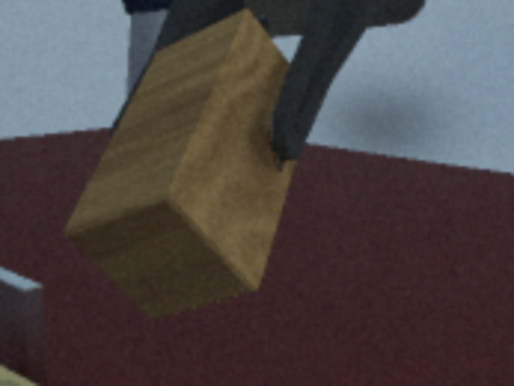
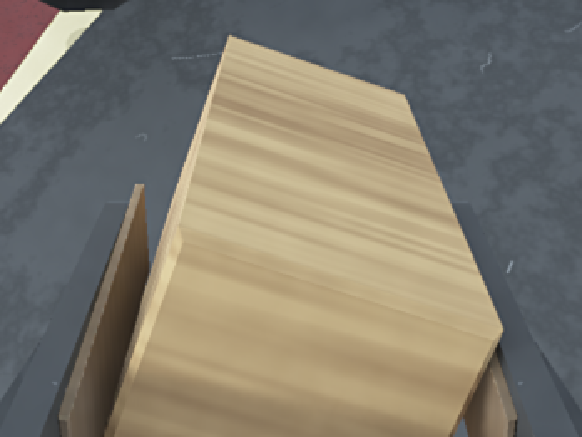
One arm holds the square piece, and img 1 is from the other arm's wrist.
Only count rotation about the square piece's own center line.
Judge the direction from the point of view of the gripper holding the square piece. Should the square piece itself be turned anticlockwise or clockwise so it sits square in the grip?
Anticlockwise
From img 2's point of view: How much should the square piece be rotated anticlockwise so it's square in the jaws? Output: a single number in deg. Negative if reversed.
19
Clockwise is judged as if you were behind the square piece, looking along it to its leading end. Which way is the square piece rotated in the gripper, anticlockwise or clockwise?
Clockwise
